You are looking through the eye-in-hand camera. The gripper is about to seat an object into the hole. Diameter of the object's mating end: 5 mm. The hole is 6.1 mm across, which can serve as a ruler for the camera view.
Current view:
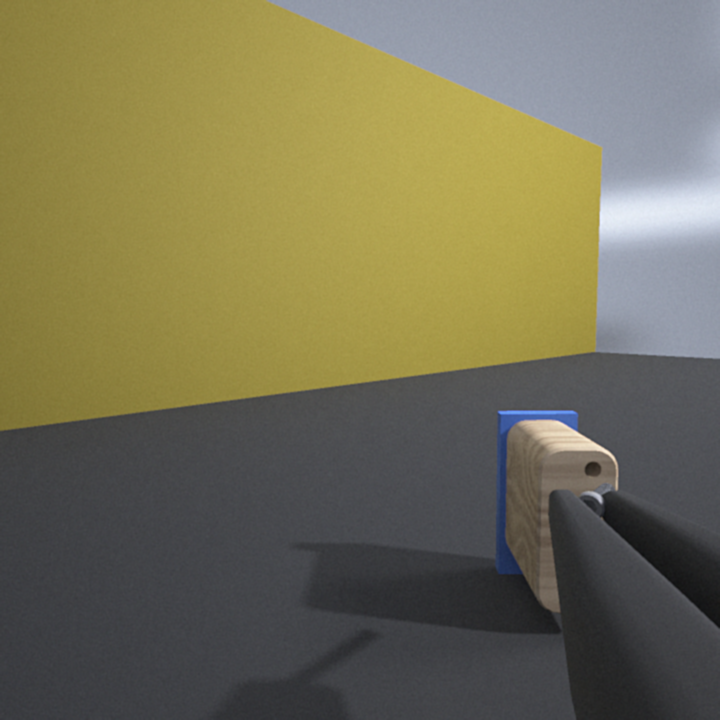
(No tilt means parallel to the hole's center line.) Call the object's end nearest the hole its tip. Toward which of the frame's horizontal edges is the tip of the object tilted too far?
Toward the bottom edge

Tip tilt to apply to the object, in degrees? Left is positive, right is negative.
+33°

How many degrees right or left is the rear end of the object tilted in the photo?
33° left.

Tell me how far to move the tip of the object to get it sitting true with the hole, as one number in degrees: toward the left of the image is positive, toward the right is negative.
33°

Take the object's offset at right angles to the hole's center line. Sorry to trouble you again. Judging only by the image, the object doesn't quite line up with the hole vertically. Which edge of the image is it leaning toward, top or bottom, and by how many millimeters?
Bottom, 3.3 mm

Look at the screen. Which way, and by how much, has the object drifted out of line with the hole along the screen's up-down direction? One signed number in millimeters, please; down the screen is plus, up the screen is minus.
+3.3 mm
